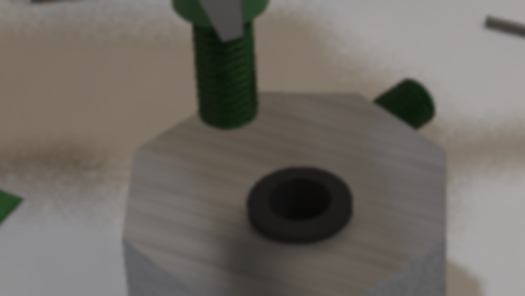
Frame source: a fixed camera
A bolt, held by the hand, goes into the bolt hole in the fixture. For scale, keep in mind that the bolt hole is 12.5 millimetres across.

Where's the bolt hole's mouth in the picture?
(299, 199)

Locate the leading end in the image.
(228, 113)

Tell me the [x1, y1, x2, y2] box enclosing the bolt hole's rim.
[267, 178, 331, 221]

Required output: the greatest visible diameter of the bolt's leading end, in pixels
59 px

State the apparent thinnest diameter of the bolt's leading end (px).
36 px

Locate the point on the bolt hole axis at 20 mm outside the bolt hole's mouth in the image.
(296, 121)

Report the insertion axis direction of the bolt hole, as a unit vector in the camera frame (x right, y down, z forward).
[-0.03, 0.76, 0.65]

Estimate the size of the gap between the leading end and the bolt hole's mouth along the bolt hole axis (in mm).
14 mm

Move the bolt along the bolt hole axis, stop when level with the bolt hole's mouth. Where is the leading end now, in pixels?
(232, 168)

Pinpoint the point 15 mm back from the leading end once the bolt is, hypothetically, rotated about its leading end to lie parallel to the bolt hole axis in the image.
(224, 53)

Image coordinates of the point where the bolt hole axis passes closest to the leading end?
(297, 144)

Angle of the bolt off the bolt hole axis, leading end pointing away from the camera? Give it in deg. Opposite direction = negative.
-2

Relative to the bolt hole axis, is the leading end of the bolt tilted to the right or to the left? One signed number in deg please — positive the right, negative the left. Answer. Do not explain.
0

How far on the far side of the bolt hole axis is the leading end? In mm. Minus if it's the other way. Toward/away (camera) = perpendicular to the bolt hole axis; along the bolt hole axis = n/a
10

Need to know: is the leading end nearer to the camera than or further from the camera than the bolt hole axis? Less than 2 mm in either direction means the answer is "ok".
Further
